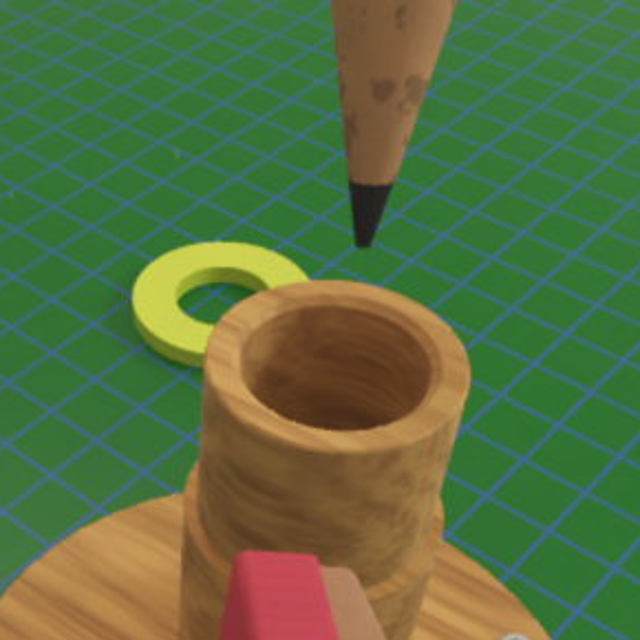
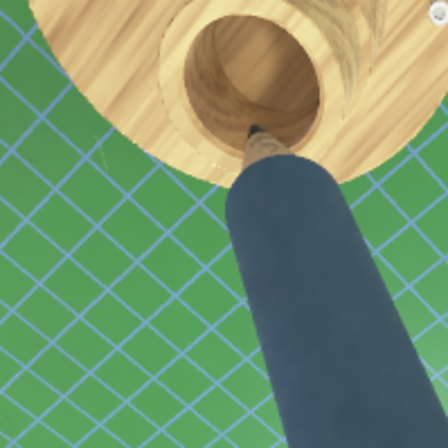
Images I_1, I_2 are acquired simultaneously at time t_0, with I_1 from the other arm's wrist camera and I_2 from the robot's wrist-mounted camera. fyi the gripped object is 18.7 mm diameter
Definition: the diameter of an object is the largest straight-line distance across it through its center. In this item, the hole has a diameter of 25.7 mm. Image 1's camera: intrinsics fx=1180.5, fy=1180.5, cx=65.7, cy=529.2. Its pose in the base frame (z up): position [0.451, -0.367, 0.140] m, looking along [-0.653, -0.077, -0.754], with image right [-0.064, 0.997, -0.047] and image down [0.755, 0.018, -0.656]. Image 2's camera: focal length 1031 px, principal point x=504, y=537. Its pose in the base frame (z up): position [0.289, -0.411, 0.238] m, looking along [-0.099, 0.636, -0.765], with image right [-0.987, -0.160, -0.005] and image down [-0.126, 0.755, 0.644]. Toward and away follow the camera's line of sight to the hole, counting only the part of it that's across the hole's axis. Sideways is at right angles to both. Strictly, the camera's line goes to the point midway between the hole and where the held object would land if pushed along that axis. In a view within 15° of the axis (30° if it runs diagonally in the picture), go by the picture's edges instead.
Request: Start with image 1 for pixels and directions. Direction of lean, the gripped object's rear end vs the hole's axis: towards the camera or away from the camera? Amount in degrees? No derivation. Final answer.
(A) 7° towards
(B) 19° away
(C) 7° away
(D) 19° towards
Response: B
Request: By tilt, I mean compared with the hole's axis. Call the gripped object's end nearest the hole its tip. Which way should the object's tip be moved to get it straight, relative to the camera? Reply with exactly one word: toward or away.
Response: away
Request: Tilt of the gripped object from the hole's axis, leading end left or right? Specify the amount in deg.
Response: right, 3°
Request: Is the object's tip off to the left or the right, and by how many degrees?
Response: The right, 3°
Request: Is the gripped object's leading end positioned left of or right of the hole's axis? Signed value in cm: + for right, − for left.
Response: 0.11
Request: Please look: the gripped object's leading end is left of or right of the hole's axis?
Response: right
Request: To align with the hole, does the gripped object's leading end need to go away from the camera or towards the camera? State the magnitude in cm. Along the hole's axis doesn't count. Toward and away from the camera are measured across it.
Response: towards, 0.40 cm
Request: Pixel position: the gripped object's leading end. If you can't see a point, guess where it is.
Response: x=362, y=246
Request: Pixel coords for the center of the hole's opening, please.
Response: x=335, y=358
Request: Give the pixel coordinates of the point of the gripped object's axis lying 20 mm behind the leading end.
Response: x=383, y=79
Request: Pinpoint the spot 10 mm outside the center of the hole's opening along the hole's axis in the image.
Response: x=345, y=299
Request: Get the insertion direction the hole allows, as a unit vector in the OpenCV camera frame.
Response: [0.05, 0.66, 0.75]
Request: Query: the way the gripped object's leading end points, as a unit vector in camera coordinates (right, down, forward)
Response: [0.01, 0.86, 0.51]
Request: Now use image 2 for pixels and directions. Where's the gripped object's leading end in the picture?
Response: x=255, y=129
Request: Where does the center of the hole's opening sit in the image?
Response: x=250, y=89
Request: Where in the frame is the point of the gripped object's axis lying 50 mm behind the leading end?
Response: x=304, y=261
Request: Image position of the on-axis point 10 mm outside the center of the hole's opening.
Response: x=240, y=105
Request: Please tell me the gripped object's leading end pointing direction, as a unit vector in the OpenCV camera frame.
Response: [-0.31, -0.66, 0.68]
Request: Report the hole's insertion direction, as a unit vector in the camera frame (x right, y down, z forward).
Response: [0.00, -0.64, 0.77]
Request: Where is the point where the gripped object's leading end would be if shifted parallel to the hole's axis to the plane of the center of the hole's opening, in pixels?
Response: x=270, y=102
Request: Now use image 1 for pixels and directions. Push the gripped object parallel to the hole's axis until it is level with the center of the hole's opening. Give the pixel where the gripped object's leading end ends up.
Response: x=346, y=341
